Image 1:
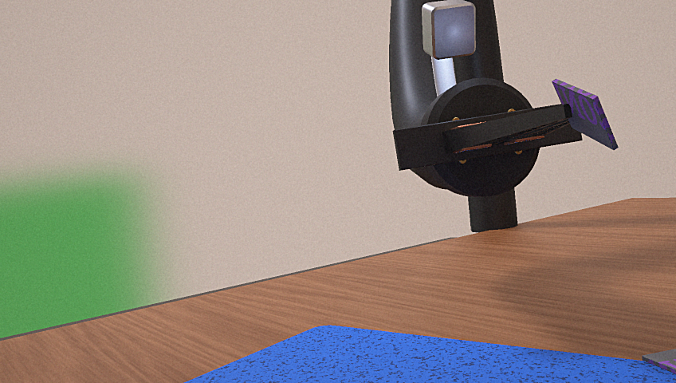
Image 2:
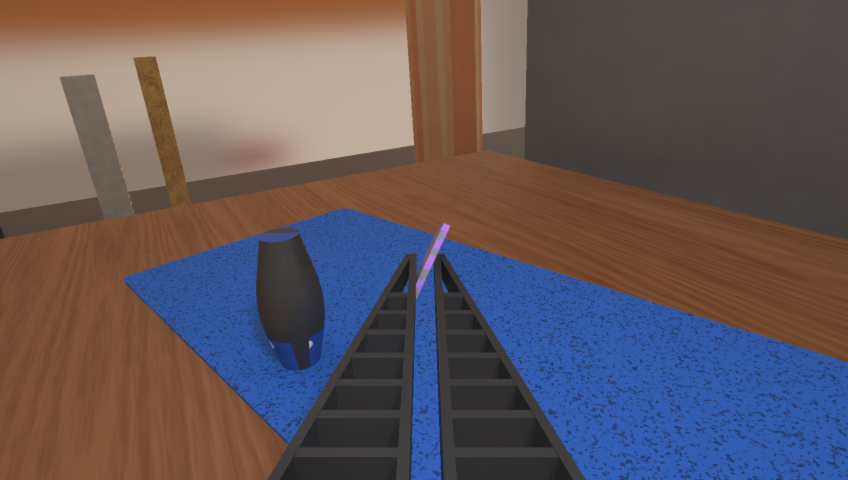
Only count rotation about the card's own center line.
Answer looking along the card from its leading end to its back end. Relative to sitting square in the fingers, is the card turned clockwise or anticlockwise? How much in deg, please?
Anticlockwise, 25°
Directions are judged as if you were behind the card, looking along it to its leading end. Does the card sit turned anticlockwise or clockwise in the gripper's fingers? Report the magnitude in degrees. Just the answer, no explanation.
Clockwise, 25°
